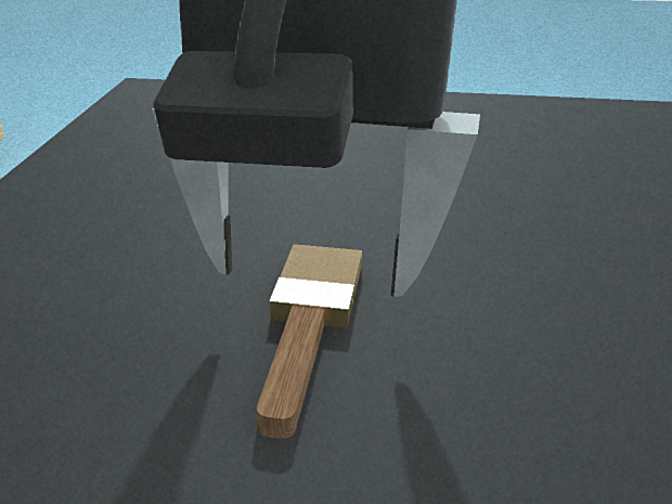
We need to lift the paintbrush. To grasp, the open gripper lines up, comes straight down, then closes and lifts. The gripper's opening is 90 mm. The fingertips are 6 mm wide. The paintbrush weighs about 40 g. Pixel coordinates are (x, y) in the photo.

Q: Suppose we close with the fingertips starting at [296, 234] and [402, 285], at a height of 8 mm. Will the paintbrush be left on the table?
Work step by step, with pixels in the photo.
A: Way in: clear.
The fingers overlap it by 4 mm from their tips.
They meet a corner or a slope.
That's too steep for friction to hold.
Answer: Yes
